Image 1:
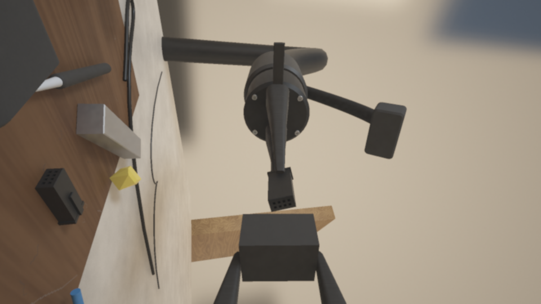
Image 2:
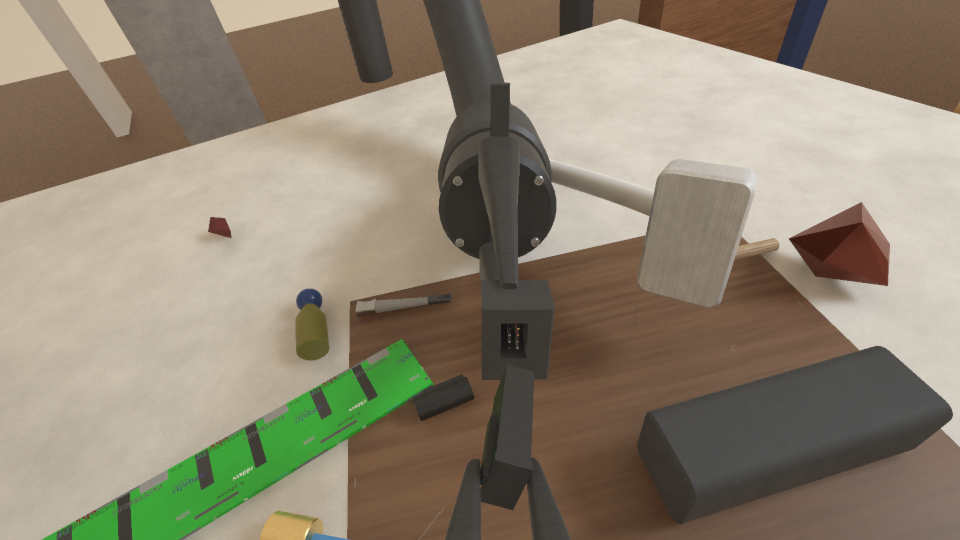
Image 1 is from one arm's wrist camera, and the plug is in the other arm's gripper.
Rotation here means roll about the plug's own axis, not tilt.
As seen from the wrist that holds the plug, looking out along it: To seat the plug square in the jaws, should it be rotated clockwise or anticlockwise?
Anticlockwise
